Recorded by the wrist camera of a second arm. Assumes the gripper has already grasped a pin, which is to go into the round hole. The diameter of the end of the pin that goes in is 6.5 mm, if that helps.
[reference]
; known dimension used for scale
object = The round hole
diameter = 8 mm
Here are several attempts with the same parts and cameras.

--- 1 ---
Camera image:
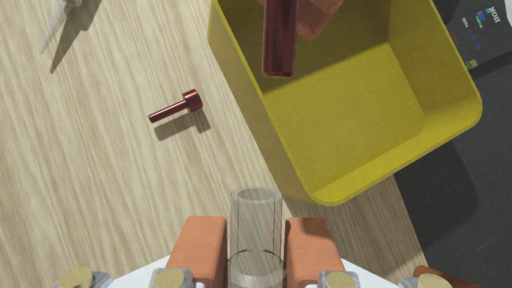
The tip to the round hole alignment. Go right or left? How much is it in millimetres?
Left, 3.8 mm
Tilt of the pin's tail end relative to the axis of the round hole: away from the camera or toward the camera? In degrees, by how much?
Toward, 1°
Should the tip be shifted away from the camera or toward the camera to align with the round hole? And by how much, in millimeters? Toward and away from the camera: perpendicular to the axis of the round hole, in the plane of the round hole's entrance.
Away, 1.2 mm
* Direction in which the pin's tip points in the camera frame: [-0.04, 0.98, 0.17]

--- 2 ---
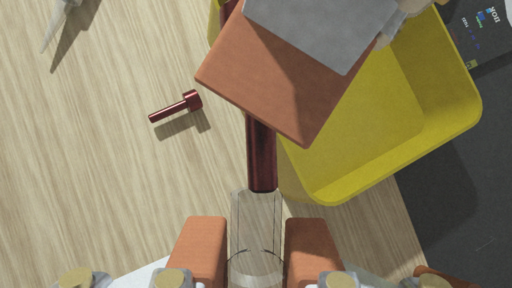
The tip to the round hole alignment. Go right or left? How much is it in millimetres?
Left, 1.4 mm
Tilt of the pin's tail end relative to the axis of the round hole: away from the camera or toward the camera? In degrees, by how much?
Away, 6°
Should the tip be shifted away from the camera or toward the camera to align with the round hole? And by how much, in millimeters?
Toward, 0.2 mm
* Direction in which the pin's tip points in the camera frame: [0.04, 1.00, 0.05]

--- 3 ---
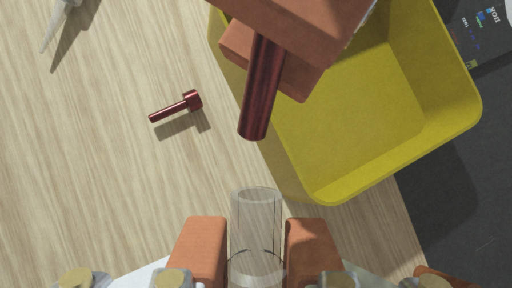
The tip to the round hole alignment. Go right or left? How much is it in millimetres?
Right, 1.4 mm
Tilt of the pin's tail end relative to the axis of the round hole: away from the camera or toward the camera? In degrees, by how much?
Toward, 27°
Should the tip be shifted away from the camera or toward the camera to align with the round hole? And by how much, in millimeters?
Toward, 3.9 mm
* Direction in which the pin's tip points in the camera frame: [-0.19, 0.79, 0.58]

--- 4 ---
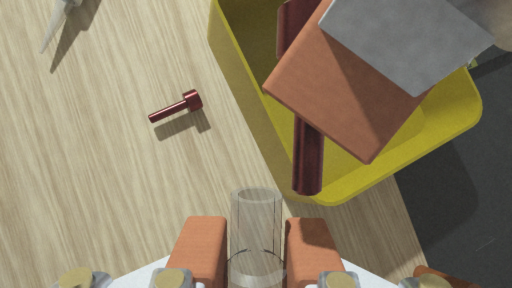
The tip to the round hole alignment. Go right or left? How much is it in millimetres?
Left, 10.6 mm
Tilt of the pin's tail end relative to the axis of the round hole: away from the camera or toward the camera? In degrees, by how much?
Away, 3°
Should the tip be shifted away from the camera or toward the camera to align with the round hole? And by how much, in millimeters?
Toward, 1.6 mm
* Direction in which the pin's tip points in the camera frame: [-0.03, 0.99, 0.11]

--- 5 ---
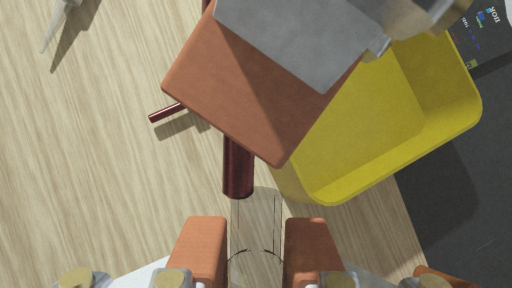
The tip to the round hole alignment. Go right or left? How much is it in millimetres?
Right, 4.0 mm
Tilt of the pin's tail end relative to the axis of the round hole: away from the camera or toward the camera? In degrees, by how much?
0°
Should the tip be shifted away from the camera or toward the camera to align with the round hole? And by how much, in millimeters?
Away, 1.6 mm
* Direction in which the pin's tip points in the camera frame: [-0.03, 0.99, 0.16]

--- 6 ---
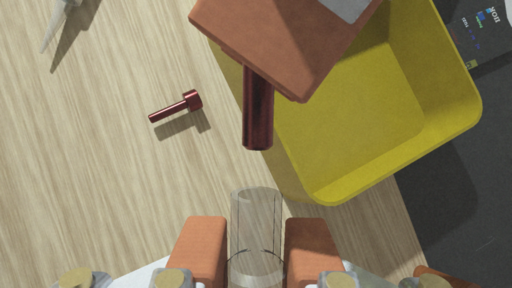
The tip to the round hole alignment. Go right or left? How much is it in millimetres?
0.0 mm
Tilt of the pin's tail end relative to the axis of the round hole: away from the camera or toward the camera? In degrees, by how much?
0°
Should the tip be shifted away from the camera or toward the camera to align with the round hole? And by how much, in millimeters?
0.0 mm
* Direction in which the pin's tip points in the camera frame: [-0.02, 0.99, 0.16]

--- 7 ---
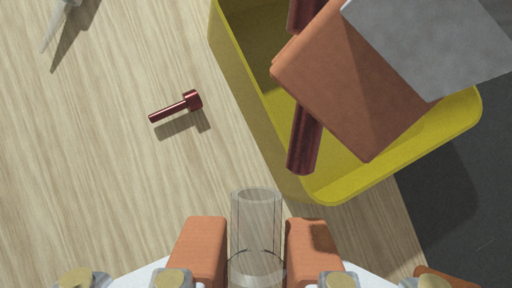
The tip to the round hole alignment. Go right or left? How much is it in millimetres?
Left, 9.1 mm
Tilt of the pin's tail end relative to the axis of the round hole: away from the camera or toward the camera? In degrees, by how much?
Toward, 10°
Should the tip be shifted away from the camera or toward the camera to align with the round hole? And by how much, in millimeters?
Toward, 4.0 mm
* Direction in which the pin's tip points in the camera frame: [-0.13, 0.94, 0.33]

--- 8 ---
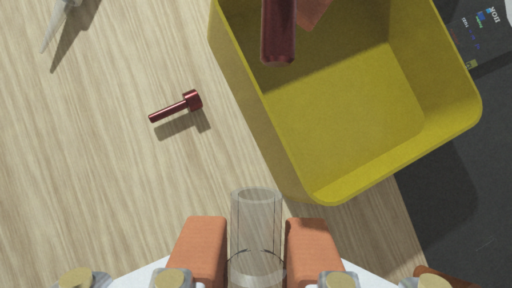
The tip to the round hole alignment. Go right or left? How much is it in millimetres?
Left, 3.6 mm
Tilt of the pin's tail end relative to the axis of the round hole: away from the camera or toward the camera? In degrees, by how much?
Away, 6°
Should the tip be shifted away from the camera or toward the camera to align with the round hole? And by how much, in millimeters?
Away, 3.5 mm
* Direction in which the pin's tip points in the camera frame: [-0.03, 1.00, 0.05]
